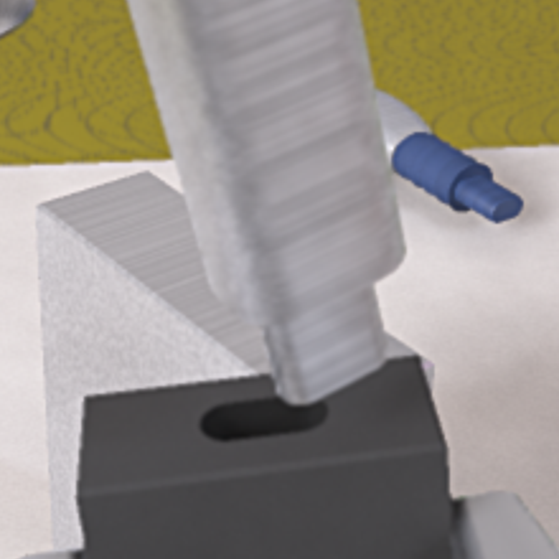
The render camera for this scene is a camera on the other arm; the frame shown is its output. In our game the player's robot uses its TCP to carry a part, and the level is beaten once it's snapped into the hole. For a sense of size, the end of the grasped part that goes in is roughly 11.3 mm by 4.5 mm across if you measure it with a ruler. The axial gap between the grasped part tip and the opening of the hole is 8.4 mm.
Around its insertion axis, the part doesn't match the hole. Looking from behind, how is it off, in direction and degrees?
Counter-clockwise by 22°

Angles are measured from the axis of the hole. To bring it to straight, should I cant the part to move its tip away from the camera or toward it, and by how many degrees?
Tip toward the camera, 2°

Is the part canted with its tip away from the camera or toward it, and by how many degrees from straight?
Tip away from the camera, 2°

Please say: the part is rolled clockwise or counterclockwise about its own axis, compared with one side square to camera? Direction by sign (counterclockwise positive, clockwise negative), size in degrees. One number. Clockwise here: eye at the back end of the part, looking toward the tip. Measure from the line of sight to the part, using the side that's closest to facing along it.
20

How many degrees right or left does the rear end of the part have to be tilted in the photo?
8° right.

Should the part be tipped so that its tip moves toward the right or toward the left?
Its tip should move toward the left.

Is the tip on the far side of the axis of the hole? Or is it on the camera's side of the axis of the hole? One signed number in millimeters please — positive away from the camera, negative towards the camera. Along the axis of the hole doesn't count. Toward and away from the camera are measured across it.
-5.4

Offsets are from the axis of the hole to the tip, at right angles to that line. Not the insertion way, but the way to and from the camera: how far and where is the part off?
5.4 mm too close to the camera

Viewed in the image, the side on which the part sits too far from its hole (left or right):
Right
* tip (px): (334, 373)
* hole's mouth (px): (264, 417)
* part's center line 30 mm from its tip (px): (265, 90)
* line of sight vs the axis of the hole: 52°
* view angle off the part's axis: 52°
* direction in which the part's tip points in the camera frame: [0.19, 0.86, 0.47]
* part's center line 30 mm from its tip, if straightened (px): (311, 78)
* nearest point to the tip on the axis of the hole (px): (256, 347)
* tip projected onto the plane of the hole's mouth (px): (340, 445)
